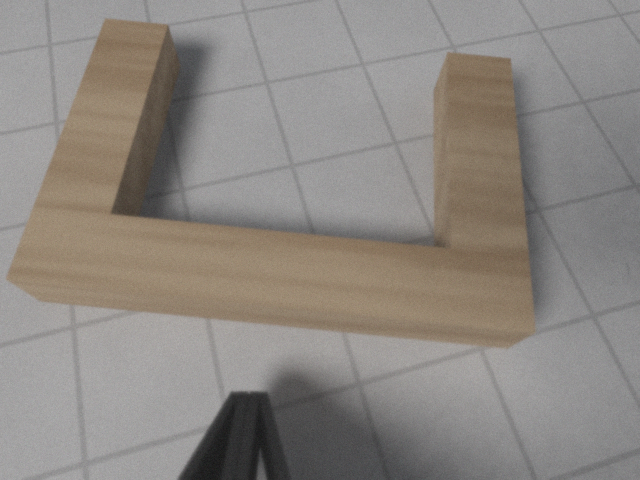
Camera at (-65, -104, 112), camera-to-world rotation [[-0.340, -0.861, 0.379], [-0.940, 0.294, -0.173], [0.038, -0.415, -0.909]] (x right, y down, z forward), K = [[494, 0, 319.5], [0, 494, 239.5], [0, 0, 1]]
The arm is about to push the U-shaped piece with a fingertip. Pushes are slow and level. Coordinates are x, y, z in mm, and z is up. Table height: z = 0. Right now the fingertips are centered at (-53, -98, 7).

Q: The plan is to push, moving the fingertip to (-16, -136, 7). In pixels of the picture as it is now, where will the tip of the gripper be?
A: (358, 205)

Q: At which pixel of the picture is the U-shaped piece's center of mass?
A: (287, 205)

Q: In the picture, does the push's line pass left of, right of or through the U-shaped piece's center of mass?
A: Right of it

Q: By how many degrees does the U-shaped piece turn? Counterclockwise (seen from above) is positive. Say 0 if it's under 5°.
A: 23
